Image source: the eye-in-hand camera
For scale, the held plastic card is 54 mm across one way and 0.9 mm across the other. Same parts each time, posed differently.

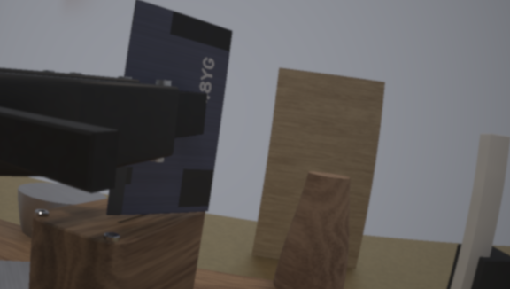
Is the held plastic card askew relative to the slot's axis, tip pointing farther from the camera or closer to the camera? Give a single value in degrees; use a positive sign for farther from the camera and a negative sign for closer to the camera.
0
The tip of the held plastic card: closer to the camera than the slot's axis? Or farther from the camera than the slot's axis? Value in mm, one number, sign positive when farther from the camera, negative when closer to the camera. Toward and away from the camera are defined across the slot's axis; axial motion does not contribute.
-5.4
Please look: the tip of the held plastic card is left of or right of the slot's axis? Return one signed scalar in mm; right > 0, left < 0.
4.3
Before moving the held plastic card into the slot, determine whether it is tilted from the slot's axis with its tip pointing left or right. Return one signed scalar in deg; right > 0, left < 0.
0
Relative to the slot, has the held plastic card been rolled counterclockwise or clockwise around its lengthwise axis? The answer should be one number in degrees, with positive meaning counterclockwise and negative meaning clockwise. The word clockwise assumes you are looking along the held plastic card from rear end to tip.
-27
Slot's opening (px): x=151, y=212
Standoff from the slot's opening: 1.4 mm

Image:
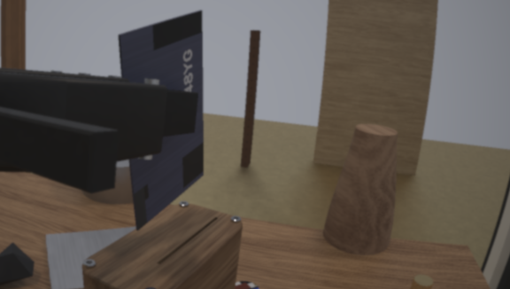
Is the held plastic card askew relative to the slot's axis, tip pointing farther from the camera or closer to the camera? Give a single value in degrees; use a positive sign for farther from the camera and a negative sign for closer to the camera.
11
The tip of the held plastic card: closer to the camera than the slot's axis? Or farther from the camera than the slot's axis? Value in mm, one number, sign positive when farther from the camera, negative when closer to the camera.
5.7
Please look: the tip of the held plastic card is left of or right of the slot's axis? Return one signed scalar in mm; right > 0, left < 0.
-9.4
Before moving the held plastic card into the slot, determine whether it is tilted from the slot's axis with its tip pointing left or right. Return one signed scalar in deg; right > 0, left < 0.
4
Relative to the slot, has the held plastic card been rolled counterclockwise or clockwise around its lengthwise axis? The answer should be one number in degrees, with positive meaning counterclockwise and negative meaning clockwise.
-2
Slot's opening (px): x=190, y=238
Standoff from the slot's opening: 17.1 mm

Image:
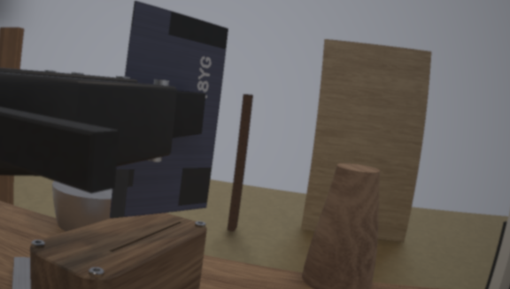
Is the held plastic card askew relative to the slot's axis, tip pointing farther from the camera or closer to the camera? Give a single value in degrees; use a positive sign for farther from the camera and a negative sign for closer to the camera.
-2
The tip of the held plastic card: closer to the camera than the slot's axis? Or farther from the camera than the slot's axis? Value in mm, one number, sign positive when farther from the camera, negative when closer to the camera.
-5.9
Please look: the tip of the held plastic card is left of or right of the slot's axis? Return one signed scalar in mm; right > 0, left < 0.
4.8
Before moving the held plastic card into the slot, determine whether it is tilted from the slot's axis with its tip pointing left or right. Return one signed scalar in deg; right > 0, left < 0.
-1
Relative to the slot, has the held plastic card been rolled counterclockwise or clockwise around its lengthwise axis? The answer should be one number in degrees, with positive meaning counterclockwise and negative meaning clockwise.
-17
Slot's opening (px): x=149, y=235
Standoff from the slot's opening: 13.2 mm

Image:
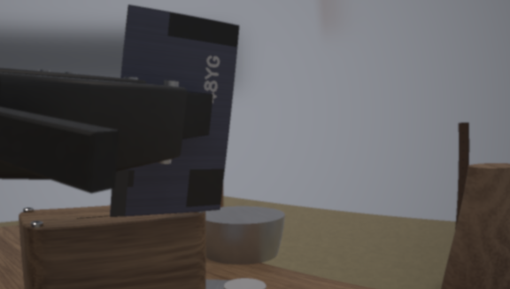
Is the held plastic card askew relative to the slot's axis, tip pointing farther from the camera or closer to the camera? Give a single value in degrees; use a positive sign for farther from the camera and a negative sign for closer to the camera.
7
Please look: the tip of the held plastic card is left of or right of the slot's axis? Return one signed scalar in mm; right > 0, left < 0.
16.0
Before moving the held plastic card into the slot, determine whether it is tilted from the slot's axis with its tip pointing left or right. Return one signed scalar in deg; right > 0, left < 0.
-6
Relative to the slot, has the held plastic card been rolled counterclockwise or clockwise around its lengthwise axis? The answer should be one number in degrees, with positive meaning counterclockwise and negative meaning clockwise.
2
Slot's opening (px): x=133, y=214
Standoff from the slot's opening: 3.0 mm

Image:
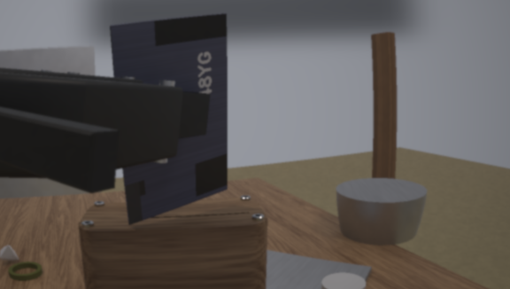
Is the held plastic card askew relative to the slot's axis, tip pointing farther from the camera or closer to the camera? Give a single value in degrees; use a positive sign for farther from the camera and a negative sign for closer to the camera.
15
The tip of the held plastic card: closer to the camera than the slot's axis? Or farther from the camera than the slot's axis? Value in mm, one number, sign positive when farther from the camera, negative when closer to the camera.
-0.2
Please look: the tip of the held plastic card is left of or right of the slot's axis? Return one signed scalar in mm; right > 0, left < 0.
-4.6
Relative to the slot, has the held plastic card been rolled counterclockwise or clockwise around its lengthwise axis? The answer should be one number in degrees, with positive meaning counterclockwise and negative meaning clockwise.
30
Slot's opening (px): x=191, y=215
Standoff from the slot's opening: 4.9 mm

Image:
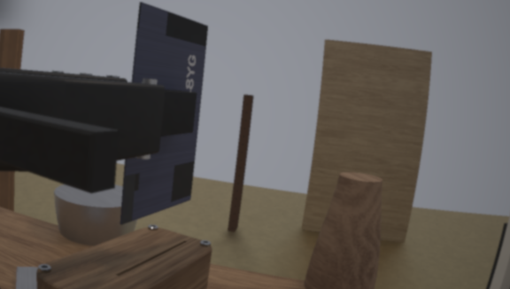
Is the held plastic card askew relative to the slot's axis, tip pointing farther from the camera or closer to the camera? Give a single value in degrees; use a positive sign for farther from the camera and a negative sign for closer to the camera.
0
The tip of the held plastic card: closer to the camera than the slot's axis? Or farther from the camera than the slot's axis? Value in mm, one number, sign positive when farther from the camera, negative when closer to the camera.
0.0
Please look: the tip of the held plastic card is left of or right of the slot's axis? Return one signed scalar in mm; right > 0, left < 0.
0.0
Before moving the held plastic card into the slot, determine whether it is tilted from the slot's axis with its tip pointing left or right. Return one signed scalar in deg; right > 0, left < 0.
0
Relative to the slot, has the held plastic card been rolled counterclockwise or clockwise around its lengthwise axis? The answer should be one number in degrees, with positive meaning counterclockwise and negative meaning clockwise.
0
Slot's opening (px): x=155, y=256
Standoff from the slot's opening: 22.3 mm

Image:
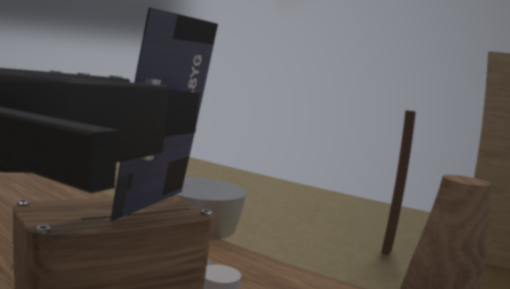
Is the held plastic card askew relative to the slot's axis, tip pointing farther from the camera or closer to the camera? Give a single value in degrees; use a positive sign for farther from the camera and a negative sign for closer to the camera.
8
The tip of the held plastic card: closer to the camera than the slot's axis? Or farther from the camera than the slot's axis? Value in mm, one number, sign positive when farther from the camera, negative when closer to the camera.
7.2
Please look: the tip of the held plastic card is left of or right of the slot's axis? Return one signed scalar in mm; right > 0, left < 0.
4.3
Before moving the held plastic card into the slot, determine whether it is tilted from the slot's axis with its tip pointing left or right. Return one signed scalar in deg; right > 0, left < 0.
-6
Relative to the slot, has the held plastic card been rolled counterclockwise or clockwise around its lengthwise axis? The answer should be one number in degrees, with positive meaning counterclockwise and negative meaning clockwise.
24
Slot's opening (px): x=139, y=214
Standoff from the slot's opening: 2.2 mm

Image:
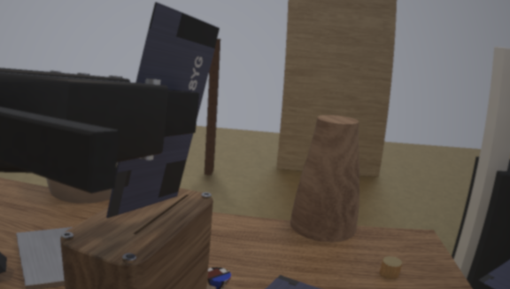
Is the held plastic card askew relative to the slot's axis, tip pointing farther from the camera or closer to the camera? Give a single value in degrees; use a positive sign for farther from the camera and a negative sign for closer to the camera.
-2
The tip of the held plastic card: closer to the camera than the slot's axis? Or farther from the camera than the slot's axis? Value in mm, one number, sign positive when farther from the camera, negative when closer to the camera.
-16.5
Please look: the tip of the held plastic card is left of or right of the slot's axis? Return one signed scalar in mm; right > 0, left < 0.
-8.7
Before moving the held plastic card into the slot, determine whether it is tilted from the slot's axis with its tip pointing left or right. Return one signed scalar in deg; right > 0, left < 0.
-12
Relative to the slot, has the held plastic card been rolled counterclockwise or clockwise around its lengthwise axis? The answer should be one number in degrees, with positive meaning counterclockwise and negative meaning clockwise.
-5
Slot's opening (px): x=163, y=212
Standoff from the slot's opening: 10.6 mm
